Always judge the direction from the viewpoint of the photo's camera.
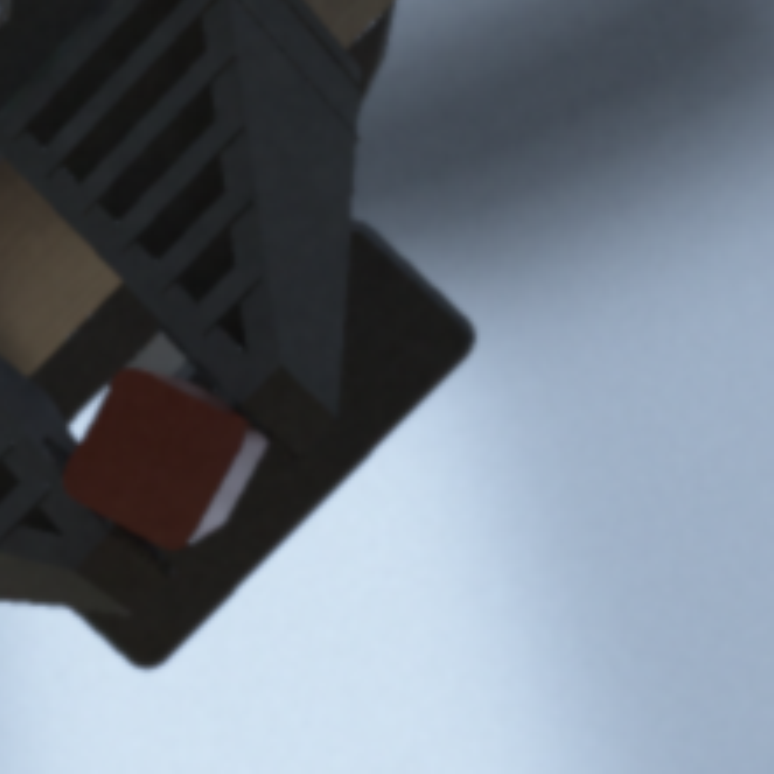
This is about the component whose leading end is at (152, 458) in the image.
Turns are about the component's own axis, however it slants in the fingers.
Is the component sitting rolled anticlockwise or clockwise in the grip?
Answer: anticlockwise
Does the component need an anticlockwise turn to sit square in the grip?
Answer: no
